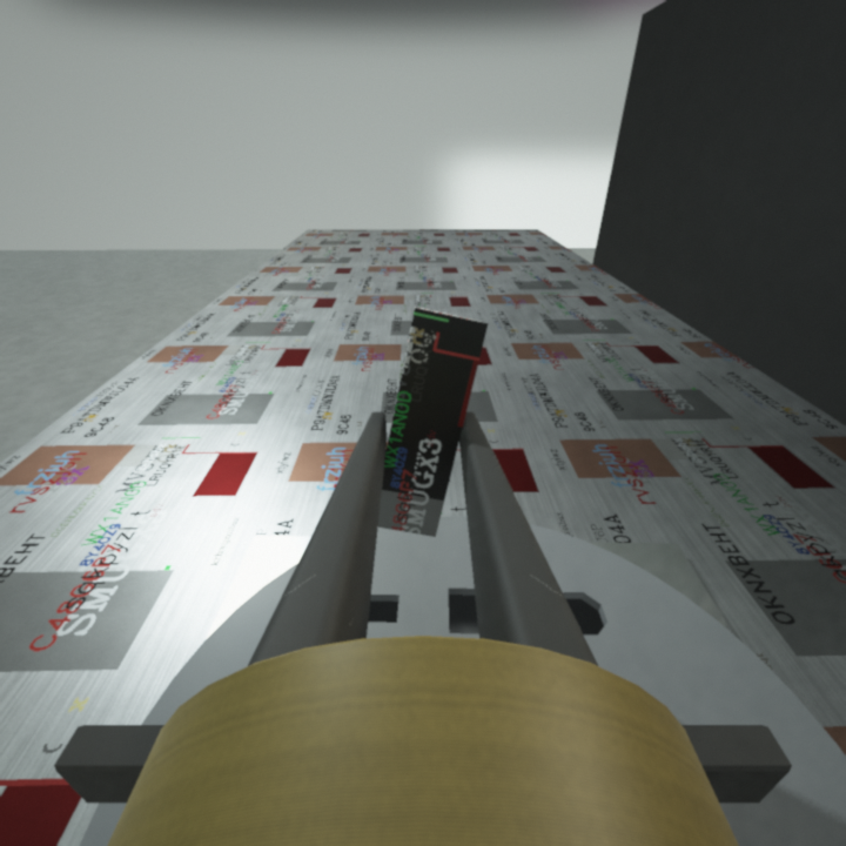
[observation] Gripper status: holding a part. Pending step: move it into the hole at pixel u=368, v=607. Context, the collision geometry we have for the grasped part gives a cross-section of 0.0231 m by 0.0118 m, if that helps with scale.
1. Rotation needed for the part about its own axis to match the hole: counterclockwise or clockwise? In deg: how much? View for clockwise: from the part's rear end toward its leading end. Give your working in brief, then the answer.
Across its leading end, its midline runs from (372, 517) to (434, 528)
Matched to the hole, that would run from (372, 517) to (434, 529)
So it's rolled about 1° counterclockwise
Final answer: 1° clockwise

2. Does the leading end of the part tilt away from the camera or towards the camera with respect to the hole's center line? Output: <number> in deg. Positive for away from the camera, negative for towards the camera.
-15

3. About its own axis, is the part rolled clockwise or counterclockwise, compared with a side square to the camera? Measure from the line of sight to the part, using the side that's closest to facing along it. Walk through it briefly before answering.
Across its leading end, its midline runs from (372, 517) to (434, 528)
Square to the camera, that would run from (373, 516) to (434, 530)
So it's rolled about 6° counterclockwise
Final answer: counterclockwise

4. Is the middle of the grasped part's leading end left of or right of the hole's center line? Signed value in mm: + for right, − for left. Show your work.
Leading end at (403, 523), hole at (368, 607)
Gap along the axis ≈ 36.0 mm
Pushed straight in, it lands at (406, 586)
Its miss has a component of 39.1 px right
Scale that way ≈ 2.51 px/mm
Offset = 39.1 / 2.51 = 15.6 mm
Final answer: 15.6

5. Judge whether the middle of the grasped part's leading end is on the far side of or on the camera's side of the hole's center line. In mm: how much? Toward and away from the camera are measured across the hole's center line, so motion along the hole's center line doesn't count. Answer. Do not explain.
7.8 mm to the far side

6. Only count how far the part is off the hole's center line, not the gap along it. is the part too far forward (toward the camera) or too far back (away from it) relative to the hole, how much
too far back, 7.8 mm

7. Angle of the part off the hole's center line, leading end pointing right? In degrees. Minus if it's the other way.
-14

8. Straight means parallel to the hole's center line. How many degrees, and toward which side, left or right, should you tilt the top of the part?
14 degrees, left

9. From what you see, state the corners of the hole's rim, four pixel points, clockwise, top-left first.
(341, 593), (399, 594), (397, 622), (335, 621)

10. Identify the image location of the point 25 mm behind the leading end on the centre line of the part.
(417, 460)

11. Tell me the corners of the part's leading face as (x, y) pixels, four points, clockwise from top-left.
(374, 510), (433, 520), (435, 537), (371, 526)

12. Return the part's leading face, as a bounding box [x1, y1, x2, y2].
[371, 510, 435, 537]

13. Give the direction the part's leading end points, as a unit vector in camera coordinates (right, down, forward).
[-0.21, 0.94, 0.27]

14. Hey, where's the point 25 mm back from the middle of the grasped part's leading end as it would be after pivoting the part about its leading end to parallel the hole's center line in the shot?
(402, 469)

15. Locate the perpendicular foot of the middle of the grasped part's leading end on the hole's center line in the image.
(361, 543)
